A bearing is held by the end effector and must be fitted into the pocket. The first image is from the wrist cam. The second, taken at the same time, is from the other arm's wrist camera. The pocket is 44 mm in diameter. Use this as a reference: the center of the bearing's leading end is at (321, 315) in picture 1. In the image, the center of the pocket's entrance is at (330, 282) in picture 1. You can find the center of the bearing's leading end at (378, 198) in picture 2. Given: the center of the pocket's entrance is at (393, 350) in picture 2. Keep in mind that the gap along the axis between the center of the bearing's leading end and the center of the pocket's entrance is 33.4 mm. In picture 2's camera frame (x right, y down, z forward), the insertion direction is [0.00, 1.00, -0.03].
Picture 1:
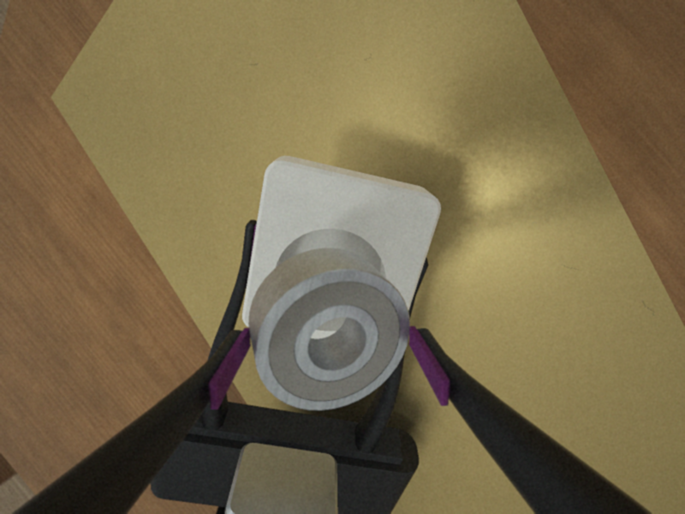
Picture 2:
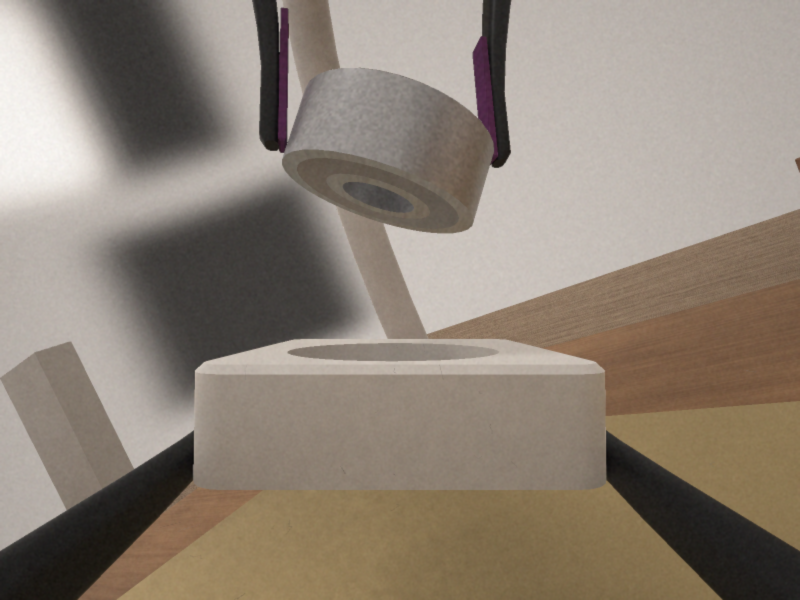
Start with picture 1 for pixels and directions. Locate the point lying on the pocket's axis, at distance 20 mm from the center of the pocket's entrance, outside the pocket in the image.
(330, 306)
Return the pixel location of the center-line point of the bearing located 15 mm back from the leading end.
(336, 341)
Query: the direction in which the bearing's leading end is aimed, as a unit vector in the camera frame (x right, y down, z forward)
[-0.32, -0.35, 0.88]
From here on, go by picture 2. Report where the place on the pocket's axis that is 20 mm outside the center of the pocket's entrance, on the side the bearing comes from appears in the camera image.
(393, 256)
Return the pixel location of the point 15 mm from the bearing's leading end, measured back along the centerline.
(397, 135)
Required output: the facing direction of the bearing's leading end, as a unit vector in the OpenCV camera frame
[-0.28, 0.96, -0.08]
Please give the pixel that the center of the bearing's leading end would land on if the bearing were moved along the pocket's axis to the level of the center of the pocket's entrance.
(378, 348)
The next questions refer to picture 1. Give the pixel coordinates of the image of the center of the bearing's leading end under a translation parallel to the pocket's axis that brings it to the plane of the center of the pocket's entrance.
(323, 272)
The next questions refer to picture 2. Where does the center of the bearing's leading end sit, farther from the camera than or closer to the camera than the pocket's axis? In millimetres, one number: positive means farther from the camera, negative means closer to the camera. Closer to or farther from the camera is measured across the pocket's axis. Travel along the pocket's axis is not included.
4
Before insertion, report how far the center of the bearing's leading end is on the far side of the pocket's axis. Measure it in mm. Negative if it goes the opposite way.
4
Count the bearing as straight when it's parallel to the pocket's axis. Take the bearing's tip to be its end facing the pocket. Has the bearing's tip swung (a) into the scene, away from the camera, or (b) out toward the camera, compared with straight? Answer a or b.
b
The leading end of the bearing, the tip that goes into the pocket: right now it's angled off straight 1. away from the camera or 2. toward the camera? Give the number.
2
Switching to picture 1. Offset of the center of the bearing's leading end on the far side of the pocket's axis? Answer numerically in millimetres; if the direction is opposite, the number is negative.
-4
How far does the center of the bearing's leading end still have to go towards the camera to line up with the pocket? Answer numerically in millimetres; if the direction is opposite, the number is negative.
-4
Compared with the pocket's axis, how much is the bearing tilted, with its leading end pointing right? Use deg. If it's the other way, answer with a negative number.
-17
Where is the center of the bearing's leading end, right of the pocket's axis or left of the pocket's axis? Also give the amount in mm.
Left, 3 mm
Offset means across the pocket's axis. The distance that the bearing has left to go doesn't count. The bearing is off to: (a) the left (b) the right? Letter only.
a
